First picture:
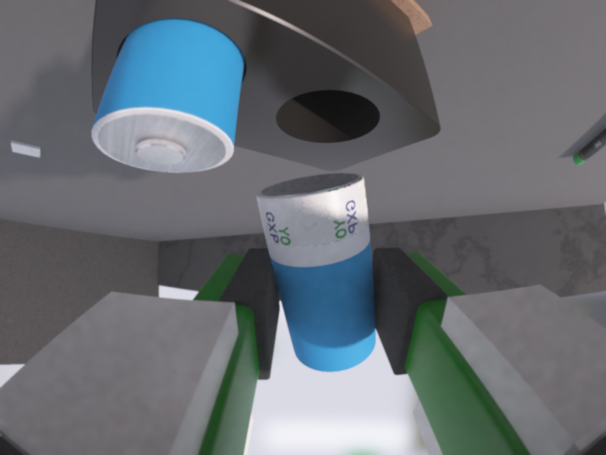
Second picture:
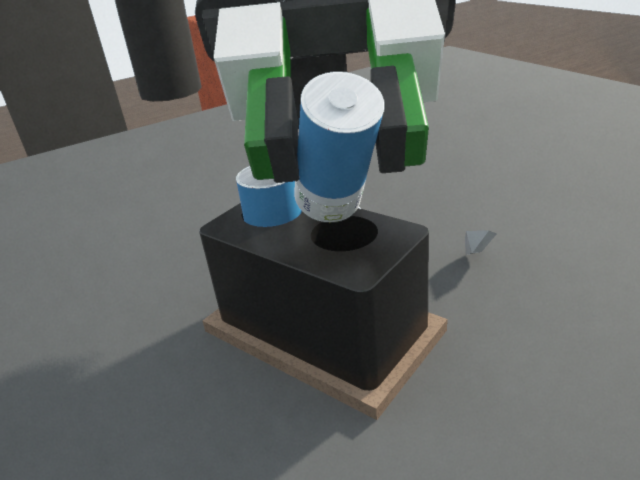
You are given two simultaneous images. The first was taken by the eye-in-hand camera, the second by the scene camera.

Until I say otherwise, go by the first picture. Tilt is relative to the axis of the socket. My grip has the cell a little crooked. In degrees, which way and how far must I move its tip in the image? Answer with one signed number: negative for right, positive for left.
-8°
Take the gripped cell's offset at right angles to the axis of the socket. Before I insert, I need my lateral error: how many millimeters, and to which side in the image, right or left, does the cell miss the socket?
5.1 mm, left
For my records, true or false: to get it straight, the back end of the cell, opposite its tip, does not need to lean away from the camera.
True
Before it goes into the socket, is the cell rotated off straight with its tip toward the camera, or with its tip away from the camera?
It's rotated with its tip toward the camera.
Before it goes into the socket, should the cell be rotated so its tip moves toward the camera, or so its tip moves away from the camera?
It should be rotated so its tip moves away from the camera.
